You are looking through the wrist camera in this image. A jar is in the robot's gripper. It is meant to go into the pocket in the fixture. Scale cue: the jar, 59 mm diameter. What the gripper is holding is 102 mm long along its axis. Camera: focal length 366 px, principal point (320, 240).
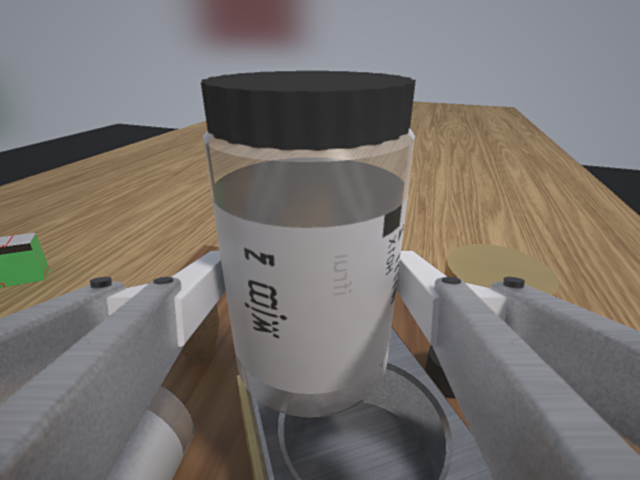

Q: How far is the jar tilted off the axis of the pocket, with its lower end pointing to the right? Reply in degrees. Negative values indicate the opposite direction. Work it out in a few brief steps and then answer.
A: Lower end at (312, 354)
50 mm back along its center line: (311, 246)
If it were straight, that would be at (313, 245)
The difference has a component of 2.6 px to the left
At about 2.96 px/mm, that's 2.6 / 2.96 = 0.9 mm
Its rear end leans asin(0.9 / 50) = 1° that way, so its lower end points to the right
Final answer: 1
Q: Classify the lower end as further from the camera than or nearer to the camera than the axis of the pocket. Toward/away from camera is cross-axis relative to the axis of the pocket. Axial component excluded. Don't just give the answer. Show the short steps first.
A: Lower end at (312, 354), pocket at (363, 421)
Gap along the axis ≈ 23.4 mm
Pushed straight in, it lands at (312, 393)
Its miss has a component of 22.6 px further from the camera
Scale that way ≈ 2.09 px/mm
Offset = 22.6 / 2.09 = 10.8 mm
Final answer: Further
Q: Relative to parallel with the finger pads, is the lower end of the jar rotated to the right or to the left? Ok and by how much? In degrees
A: 0°
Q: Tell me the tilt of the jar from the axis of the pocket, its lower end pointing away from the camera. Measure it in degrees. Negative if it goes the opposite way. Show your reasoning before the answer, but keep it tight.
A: If it were straight, the jar would be seen about 44° from end-on
It's seen about 44° from end-on
Its rear end leans 44 - 44 = 0°
Final answer: 0
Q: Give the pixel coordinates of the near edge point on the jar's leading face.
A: (303, 415)
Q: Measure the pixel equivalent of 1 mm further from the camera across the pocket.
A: 2.3
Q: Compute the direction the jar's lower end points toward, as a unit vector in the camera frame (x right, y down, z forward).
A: [0.00, 0.88, 0.48]
